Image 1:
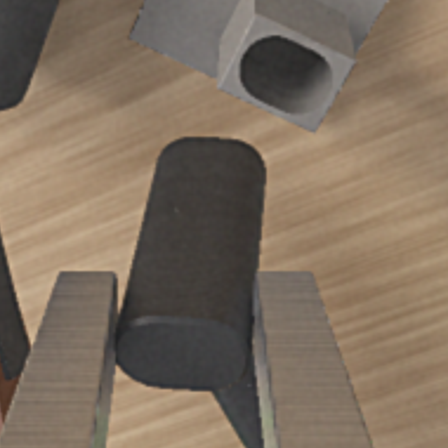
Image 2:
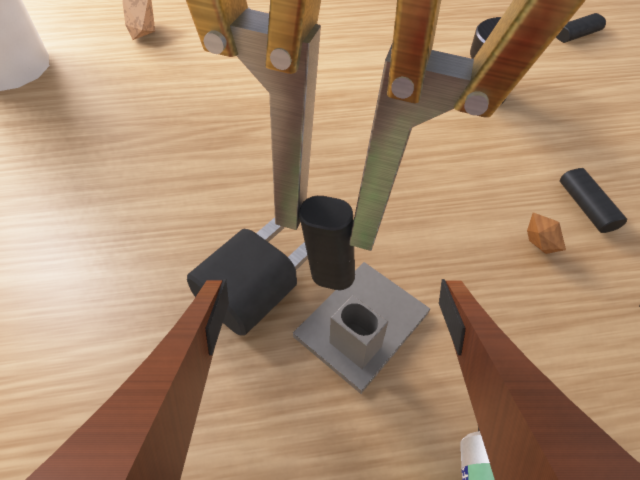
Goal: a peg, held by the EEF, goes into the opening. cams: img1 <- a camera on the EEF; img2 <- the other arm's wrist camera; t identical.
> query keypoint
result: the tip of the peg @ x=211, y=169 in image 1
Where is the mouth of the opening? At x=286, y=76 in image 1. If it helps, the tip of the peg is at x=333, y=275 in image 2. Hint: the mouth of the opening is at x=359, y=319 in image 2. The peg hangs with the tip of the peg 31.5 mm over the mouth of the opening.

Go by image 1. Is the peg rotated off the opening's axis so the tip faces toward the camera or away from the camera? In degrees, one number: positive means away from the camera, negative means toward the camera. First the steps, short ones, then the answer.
Tip at x=211, y=169
30 mm back along its center line: x=189, y=302
If it were straight, that would be at x=203, y=282
The difference has a component of 21.7 px away from the camera
At about 7.03 px/mm, that's 21.7 / 7.03 = 3.1 mm
Its back end leans asin(3.1 / 30) = 6° that way, so its tip points toward the camera
=> -6
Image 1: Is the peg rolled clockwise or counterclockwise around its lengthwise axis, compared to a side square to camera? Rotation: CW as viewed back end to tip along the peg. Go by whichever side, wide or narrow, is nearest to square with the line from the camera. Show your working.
Across its tip, its midline runs from x=161, y=167 to x=262, y=172
Square to the camera, that would run from x=161, y=161 to x=261, y=177
So it's rolled about 8° counterclockwise
=> counterclockwise
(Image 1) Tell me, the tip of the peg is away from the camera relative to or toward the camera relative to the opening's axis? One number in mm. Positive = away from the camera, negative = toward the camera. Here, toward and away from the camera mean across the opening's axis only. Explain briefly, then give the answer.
Image 1: tip at x=211, y=169, opening at x=286, y=76
Image 2: tip at x=333, y=275, opening at x=359, y=319
Let g be the gap along the axis, d the offset away from image 1's camera, and s the offset to the right in image 1
s ≈ -11.5 mm
In image 1 it looks 11.8 mm out along the axis: 0.36 g + 0.93 d + 0.09 s = 11.8
In image 2 it looks 13.8 mm out along the axis: 0.46 g - 0.88 d - 0.06 s = 13.8
Solving: g = 31.5 mm, d = 1.6 mm
=> 1.6
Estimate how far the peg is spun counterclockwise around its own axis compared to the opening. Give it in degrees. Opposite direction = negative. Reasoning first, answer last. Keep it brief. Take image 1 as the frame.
Across its tip, its midline runs from x=161, y=167 to x=262, y=172
Matched to the opening, that would run from x=165, y=149 to x=256, y=189
So it's rolled about 25° counterclockwise
=> 25
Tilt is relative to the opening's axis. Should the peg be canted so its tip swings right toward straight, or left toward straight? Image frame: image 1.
Left
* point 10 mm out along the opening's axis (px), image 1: x=287, y=99
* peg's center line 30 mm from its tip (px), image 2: x=327, y=229
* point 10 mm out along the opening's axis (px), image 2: x=361, y=307
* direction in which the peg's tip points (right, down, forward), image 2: [0.07, 0.52, 0.85]
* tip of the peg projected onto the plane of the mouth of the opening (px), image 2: x=331, y=316
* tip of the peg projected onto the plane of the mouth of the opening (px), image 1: x=217, y=87
